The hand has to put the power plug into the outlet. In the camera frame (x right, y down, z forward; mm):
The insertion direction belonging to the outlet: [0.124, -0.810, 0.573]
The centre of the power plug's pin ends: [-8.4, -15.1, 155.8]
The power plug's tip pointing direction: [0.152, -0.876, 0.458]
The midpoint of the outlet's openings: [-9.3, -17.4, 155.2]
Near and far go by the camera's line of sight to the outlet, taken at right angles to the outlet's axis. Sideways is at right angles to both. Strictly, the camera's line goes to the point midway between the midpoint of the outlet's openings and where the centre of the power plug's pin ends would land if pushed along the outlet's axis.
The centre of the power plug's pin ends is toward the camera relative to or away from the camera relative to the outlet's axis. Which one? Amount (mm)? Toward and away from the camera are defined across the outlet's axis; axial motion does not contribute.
away, 1.6 mm
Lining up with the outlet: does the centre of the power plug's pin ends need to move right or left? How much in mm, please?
left, 1.4 mm
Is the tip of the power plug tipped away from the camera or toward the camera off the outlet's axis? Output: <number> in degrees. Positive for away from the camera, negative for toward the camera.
-7.8
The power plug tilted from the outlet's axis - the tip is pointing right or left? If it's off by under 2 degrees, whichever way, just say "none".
none
